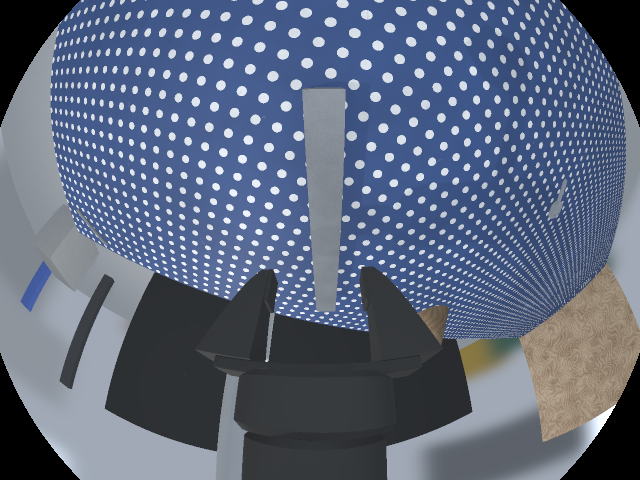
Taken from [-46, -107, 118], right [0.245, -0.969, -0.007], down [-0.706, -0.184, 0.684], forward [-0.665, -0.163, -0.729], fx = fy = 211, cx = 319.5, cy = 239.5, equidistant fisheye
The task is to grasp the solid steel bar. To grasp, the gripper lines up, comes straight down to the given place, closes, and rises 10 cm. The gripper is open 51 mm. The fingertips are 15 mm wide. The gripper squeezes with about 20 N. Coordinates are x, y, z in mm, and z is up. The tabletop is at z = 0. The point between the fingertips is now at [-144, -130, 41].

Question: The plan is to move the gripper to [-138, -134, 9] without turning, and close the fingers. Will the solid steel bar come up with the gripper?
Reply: Yes

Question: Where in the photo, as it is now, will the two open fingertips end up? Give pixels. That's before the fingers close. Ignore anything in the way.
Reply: [290, 235] and [363, 232]
